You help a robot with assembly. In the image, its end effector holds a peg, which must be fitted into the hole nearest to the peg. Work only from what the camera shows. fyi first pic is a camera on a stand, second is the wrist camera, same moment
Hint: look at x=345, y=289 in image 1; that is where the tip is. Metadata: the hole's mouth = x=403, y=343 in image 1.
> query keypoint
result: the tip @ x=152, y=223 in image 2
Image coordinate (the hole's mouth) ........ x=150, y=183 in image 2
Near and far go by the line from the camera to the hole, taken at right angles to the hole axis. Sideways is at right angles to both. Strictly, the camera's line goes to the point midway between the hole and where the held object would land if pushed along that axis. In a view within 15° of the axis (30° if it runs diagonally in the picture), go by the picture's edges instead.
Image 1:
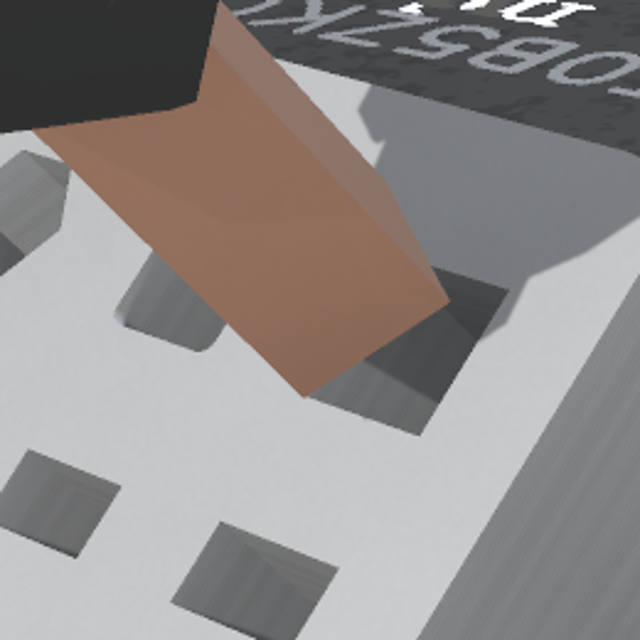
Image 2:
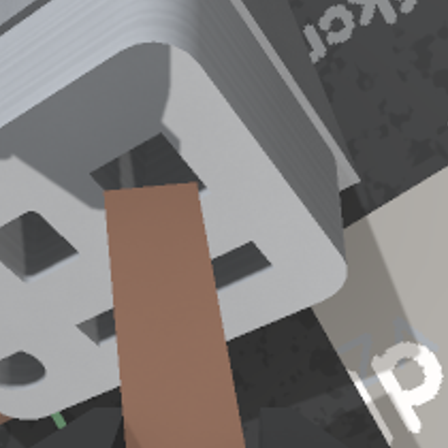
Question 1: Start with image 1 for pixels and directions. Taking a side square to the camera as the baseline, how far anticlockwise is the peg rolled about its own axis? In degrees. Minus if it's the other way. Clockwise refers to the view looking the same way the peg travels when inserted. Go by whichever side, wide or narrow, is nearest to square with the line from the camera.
-13

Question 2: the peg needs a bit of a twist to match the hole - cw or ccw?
ccw

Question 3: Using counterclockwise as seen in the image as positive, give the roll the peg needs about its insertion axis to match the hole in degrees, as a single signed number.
33

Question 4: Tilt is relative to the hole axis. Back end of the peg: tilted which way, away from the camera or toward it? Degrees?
Toward the camera, 8°

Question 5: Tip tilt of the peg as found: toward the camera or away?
As found, the tip is tilted 8° away from the camera.

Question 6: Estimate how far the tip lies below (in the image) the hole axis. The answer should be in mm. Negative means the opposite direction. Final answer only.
0.2
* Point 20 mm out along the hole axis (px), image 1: x=283, y=225
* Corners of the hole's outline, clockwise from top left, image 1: x=388, y=252, x=509, y=290, x=419, y=436, x=300, y=394
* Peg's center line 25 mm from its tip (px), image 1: x=212, y=151
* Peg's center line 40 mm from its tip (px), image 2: x=175, y=399
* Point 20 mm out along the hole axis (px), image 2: x=145, y=264
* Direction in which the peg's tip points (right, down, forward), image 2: [-0.09, -0.79, 0.60]
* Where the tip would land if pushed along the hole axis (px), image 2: x=154, y=183
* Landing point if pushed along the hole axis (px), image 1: x=406, y=348
